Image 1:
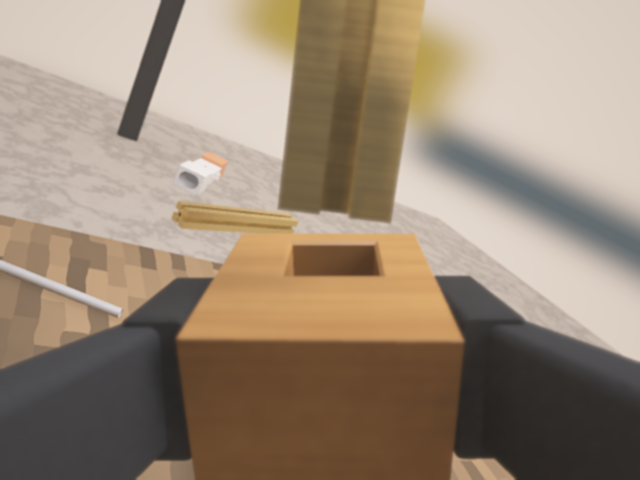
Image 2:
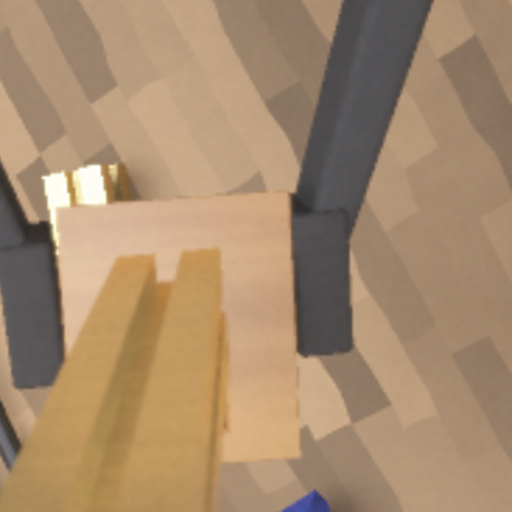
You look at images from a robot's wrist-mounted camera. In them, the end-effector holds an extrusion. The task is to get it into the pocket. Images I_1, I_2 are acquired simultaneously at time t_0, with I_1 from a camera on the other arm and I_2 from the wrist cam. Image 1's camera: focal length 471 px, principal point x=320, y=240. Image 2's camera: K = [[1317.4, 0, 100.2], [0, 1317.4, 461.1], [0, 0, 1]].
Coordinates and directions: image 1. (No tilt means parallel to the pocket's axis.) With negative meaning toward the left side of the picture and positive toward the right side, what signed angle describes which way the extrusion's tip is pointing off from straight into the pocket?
-8°
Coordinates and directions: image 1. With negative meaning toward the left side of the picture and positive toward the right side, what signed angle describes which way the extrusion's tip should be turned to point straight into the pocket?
+8°
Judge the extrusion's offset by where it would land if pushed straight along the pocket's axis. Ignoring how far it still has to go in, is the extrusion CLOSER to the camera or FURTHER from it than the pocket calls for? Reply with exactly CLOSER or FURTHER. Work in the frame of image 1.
CLOSER
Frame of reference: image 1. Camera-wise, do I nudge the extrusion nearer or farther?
farther
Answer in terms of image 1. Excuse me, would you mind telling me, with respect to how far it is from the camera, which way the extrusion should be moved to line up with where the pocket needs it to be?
Farther from the camera
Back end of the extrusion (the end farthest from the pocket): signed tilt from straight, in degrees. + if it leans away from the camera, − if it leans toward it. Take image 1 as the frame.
9°
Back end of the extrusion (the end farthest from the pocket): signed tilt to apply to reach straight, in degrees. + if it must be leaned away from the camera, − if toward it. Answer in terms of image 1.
-9°
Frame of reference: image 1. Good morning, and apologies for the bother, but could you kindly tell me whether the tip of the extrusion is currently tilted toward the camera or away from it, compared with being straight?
Toward
